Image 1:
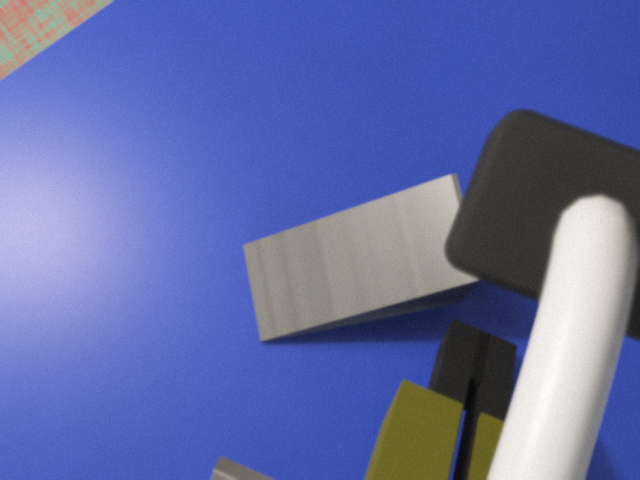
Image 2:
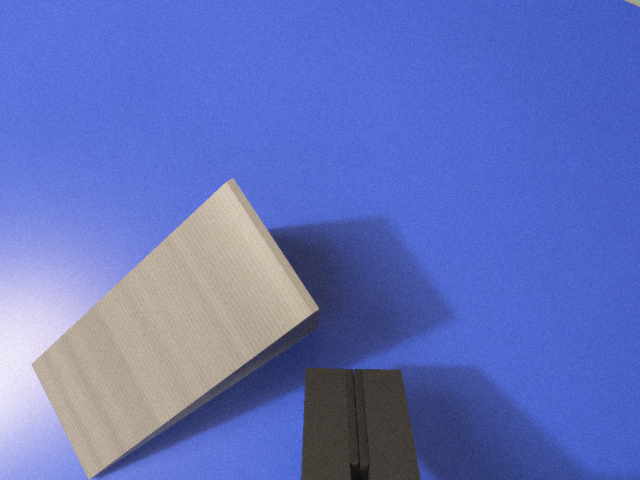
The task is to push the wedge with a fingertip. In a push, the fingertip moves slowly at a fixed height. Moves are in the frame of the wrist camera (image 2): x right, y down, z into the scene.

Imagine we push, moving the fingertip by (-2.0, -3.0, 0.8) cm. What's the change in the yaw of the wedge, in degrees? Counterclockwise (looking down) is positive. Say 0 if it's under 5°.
29

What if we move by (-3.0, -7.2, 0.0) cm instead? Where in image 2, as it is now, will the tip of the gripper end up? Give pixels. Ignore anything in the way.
(238, 120)

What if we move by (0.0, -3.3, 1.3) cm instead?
(349, 262)

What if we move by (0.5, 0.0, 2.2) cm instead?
(363, 368)

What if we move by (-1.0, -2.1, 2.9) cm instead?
(316, 296)

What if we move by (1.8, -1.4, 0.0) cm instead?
(418, 334)
